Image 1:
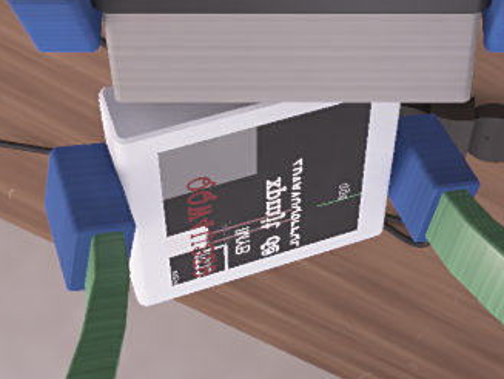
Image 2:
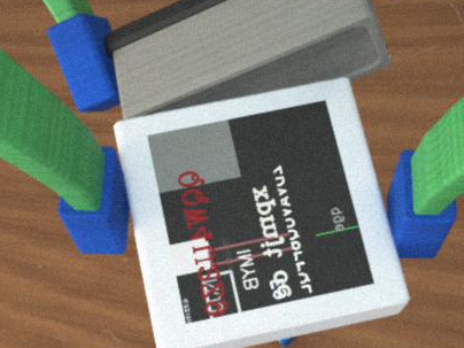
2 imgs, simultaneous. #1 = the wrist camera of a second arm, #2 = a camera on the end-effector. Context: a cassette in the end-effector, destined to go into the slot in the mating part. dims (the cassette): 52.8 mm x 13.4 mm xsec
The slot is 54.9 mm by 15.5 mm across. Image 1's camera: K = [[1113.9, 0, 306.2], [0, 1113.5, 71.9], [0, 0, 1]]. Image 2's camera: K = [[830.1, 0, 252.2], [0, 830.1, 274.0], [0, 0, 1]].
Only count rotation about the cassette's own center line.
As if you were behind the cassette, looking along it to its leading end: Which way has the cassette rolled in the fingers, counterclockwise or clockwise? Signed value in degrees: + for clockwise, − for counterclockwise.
1.5
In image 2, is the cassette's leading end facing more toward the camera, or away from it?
away
